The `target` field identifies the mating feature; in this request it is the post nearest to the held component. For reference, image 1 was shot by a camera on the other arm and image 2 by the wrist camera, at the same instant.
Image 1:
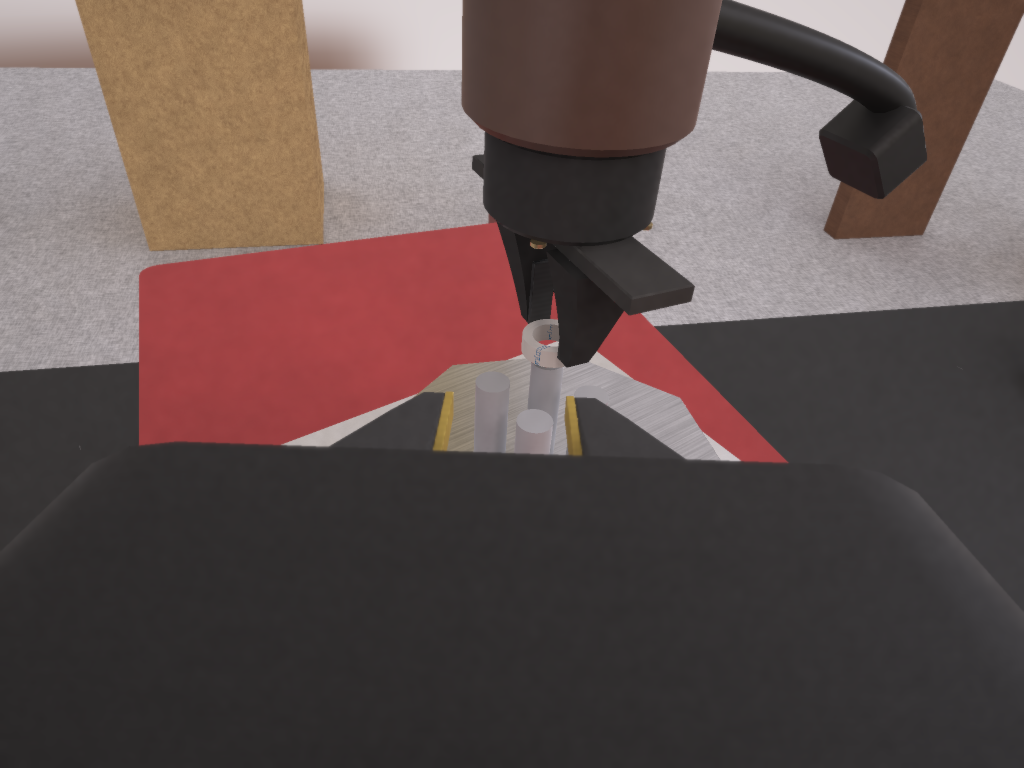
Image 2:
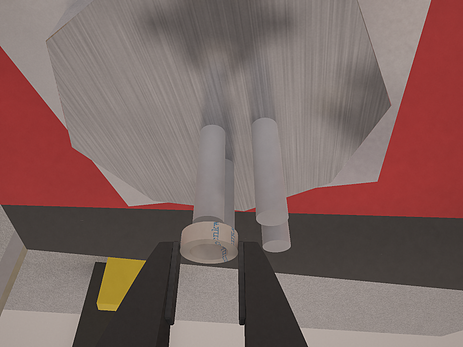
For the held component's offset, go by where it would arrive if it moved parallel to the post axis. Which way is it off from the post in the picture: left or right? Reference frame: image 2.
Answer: Right

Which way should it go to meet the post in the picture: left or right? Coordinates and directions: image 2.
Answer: Left
